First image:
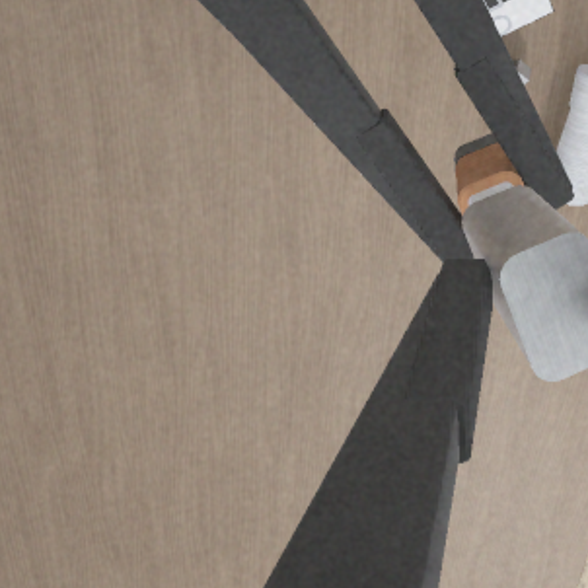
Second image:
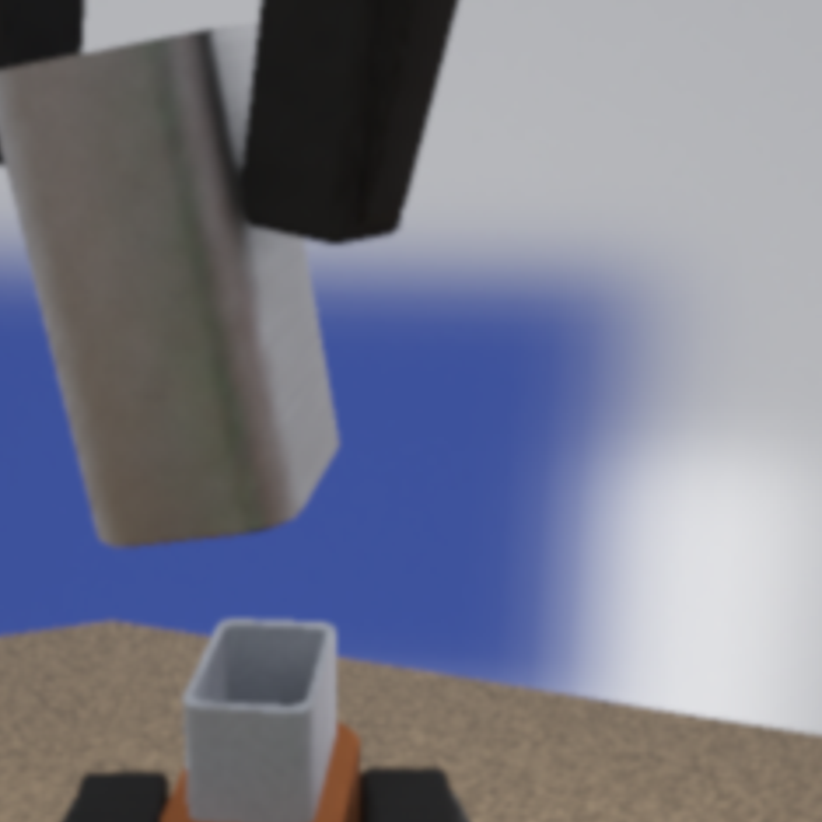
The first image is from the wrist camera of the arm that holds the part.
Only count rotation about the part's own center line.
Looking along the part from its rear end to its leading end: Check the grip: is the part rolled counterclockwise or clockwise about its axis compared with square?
counterclockwise
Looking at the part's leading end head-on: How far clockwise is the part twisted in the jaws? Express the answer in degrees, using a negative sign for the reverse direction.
+19
